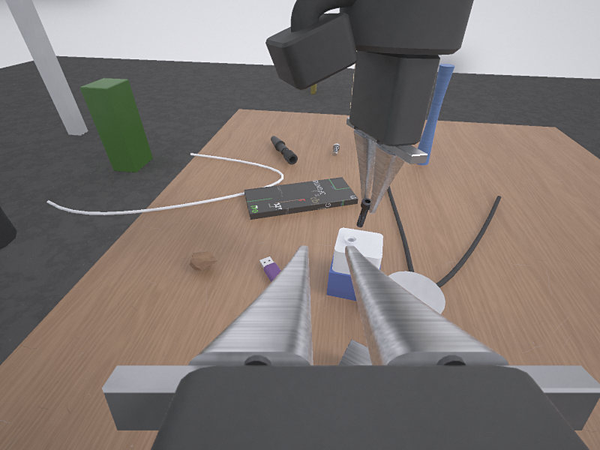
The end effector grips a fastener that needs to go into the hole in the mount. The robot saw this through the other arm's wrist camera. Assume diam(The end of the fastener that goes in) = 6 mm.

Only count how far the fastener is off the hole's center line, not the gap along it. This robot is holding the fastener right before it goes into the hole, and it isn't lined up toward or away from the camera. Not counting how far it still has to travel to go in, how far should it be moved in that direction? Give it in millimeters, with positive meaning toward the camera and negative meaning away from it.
+5.0 mm
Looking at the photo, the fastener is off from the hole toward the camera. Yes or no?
No
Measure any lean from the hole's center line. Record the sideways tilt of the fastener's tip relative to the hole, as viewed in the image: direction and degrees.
Left, 7°
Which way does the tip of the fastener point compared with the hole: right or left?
Left
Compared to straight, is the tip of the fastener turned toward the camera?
No
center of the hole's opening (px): (351, 238)
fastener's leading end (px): (359, 225)
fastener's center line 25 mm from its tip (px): (366, 204)
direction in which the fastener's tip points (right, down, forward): [-0.10, 0.69, 0.72]
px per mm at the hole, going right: 1.1
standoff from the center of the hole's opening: 12.4 mm
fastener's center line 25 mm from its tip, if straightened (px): (363, 200)
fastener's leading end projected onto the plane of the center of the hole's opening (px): (357, 236)
